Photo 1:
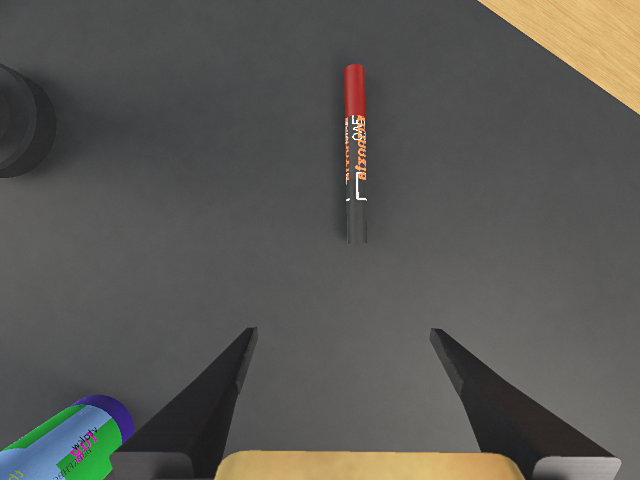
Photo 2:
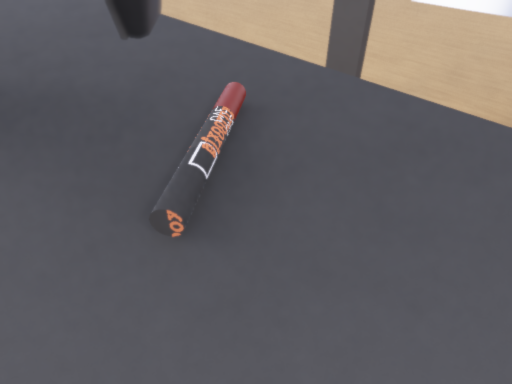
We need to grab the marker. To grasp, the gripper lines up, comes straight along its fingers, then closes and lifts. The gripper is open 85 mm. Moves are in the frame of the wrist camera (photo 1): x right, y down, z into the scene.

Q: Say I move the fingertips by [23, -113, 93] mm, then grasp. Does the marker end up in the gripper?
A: Yes

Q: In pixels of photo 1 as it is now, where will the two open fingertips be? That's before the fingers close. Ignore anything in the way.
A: [310, 157] and [414, 157]

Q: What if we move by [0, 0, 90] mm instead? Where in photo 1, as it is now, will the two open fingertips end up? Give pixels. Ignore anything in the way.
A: [281, 296] and [387, 297]

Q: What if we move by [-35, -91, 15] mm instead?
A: [200, 157] and [355, 157]
